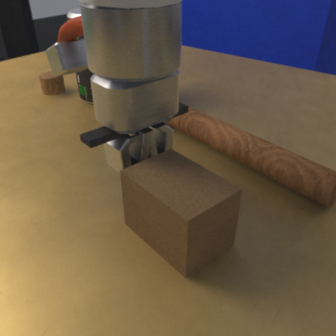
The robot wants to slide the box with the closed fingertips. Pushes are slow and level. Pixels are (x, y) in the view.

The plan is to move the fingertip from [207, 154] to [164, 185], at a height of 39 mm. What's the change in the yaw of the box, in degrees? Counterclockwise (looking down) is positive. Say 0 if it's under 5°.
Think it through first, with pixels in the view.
In the view, it goes mostly left.
The center of mass is at [177, 208]. Projected to the push's height, it's at [178, 191].
The push's line passes above the center of mass.
Pushing left, above the center of mass, turns it counterclockwise.
Answer: 24
